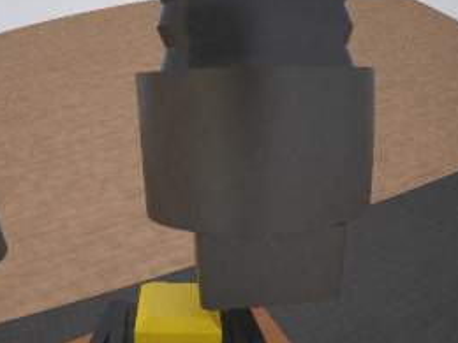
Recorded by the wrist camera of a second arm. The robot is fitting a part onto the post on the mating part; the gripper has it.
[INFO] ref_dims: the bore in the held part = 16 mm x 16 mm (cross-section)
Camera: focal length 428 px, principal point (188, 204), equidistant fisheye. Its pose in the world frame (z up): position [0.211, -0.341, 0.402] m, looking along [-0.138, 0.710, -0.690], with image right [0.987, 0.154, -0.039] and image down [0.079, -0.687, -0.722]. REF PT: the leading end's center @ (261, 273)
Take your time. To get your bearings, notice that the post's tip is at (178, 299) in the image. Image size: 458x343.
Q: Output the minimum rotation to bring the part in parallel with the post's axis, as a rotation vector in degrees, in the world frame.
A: [3, 5, -2]
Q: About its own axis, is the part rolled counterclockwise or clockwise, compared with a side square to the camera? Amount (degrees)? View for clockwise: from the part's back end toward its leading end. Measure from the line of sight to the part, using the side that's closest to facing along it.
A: Counterclockwise, 11°
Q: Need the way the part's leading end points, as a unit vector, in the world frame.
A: [0.09, -0.42, -0.90]
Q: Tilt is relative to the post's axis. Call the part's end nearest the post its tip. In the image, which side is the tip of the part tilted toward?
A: Right
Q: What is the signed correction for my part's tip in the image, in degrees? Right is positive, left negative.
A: -5°
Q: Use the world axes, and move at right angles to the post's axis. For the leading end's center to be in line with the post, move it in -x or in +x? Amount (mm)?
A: -x, 14.4 mm
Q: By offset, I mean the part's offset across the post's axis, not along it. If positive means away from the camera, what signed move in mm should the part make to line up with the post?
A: -1.8 mm
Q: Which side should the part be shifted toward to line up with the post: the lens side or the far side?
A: the lens side
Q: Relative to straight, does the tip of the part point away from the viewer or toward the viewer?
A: toward
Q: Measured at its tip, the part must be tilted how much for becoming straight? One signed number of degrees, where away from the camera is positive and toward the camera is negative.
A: +4°
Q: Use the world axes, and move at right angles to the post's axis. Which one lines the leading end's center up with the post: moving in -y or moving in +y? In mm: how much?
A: -y, 2.4 mm
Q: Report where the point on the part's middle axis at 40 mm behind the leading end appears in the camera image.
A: (257, 40)
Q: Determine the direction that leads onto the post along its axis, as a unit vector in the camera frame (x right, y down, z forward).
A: [-0.02, 0.93, 0.38]
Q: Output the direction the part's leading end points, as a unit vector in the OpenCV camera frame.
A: [0.06, 0.95, 0.31]
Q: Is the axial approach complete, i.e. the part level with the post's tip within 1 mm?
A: No
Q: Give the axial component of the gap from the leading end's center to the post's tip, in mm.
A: 5.5 mm
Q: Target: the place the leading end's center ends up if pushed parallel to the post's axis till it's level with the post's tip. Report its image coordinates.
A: (257, 298)
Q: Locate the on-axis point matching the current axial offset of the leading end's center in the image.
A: (178, 273)
